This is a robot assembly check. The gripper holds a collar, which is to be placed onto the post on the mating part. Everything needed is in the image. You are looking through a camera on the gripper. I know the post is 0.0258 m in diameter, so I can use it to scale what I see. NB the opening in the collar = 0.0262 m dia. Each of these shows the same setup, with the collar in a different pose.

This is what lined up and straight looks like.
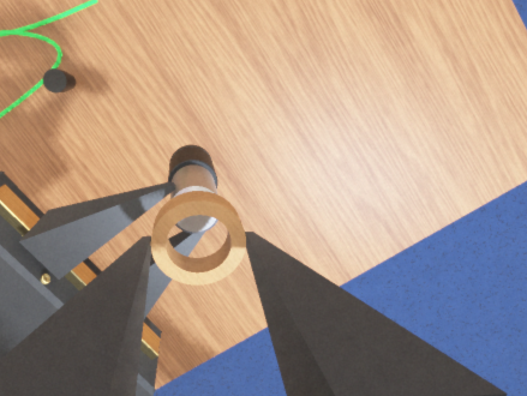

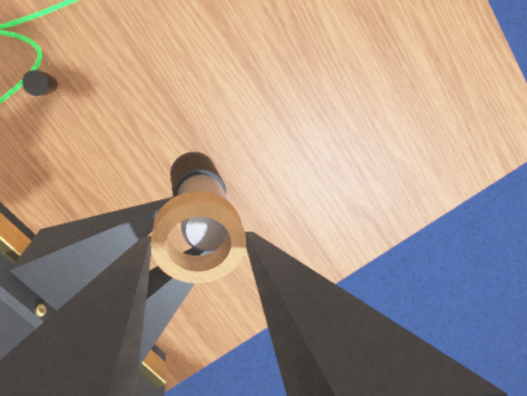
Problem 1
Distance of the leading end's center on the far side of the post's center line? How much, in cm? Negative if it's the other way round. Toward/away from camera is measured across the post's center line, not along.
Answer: -0.3
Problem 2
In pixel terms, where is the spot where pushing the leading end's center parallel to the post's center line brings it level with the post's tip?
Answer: (196,226)
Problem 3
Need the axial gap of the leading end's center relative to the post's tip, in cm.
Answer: 0.3 cm
